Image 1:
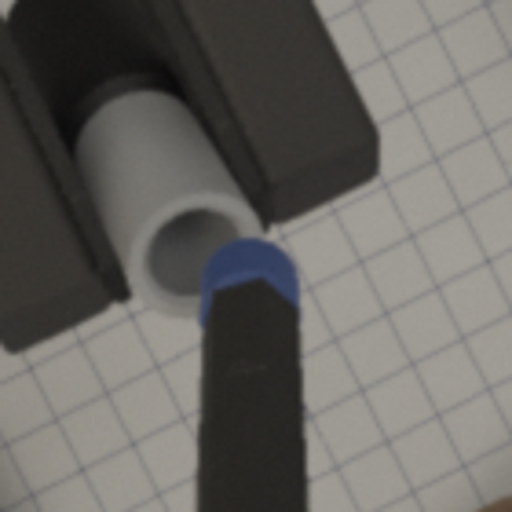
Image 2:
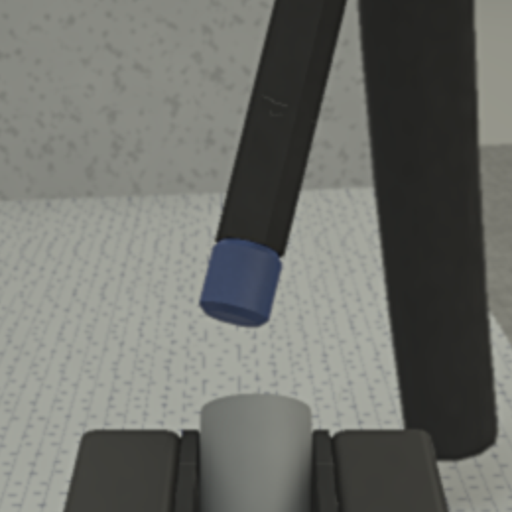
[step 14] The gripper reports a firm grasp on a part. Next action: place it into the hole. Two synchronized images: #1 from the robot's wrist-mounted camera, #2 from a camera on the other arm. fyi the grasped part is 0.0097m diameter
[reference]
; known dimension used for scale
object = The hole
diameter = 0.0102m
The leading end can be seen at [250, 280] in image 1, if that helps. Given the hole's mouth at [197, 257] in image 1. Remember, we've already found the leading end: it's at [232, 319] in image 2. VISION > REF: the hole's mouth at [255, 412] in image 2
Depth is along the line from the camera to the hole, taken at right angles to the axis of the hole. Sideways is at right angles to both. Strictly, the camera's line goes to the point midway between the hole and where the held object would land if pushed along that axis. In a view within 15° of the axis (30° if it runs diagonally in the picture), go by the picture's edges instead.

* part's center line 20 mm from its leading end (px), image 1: [250, 371]
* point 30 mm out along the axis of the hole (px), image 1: [287, 418]
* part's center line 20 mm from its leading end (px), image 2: [267, 174]
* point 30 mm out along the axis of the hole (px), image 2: [255, 209]
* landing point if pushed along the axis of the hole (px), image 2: [231, 404]
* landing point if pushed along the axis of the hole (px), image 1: [215, 220]
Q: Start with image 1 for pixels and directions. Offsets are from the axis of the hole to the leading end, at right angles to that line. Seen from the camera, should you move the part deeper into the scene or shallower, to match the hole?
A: Deeper
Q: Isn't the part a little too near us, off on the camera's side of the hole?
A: Yes
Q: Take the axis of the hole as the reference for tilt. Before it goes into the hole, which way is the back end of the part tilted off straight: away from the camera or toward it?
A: The back end is tilted 15° toward the camera.
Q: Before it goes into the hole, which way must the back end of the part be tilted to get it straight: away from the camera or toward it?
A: The back end must be tilted 15° away from the camera.
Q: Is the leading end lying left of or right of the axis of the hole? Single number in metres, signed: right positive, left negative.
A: 0.0035
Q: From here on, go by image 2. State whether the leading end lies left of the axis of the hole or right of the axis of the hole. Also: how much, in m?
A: 0.0032 m left
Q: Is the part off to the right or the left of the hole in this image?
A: The left
